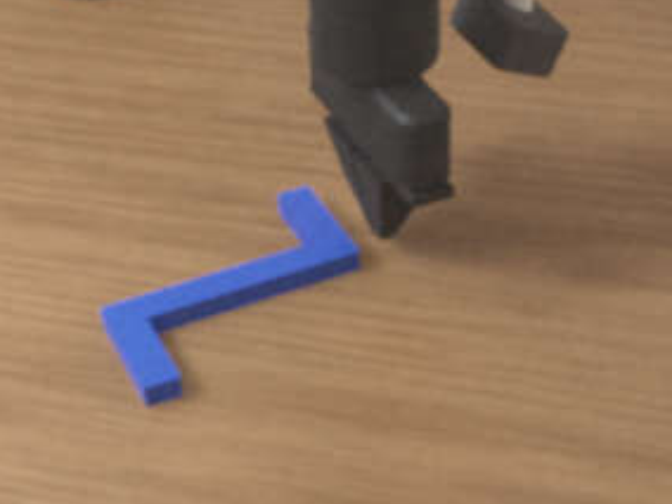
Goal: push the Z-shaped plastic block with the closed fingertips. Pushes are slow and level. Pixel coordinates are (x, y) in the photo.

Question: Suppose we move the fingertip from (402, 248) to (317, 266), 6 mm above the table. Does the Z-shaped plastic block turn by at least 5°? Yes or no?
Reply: No
